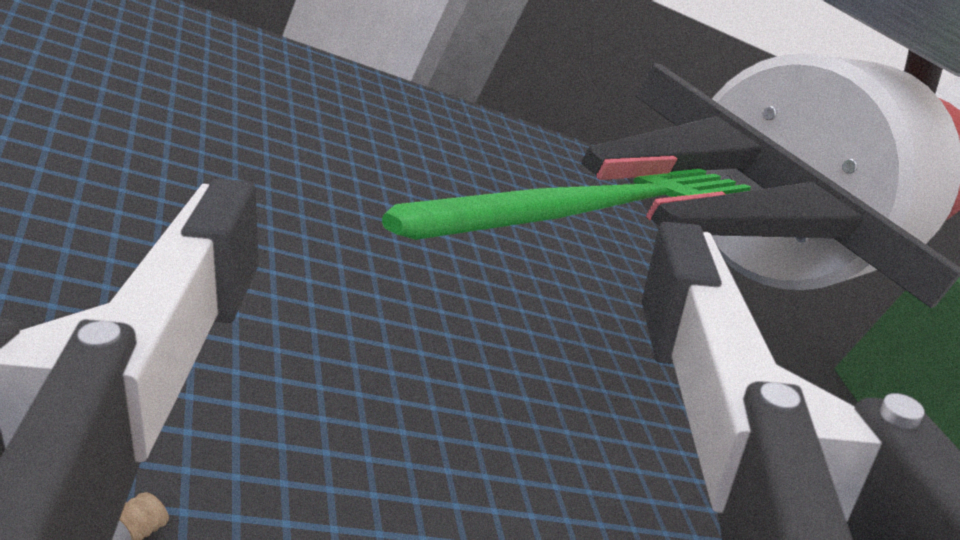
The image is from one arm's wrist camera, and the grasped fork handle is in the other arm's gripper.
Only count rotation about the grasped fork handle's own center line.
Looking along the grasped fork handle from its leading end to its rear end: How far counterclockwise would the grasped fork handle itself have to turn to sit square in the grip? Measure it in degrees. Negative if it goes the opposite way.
-16
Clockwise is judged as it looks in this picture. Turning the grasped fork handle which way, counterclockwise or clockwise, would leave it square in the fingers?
clockwise
